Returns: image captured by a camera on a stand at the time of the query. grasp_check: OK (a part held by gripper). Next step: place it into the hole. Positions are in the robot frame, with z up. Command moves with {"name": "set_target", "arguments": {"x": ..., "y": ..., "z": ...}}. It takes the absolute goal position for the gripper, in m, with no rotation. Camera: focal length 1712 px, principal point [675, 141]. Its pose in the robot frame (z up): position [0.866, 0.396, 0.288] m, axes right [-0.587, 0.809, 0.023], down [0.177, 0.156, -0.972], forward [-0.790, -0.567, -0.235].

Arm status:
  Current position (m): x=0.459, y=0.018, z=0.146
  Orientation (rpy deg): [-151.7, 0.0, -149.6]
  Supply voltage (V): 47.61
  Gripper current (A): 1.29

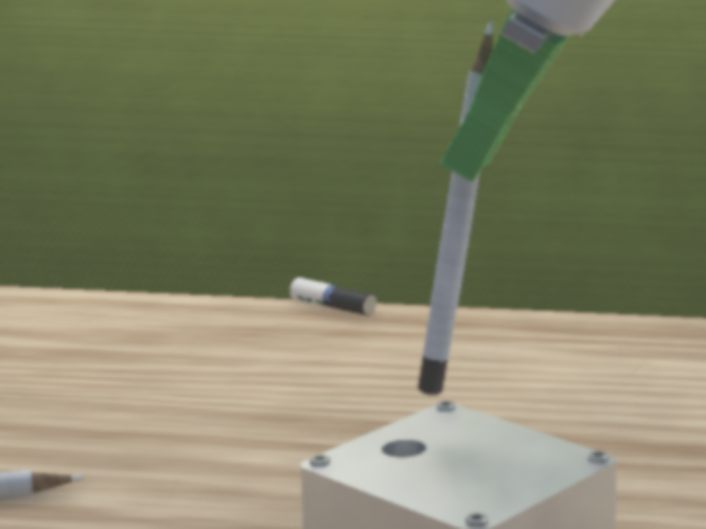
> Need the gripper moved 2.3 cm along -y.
{"name": "set_target", "arguments": {"x": 0.459, "y": -0.005, "z": 0.146}}
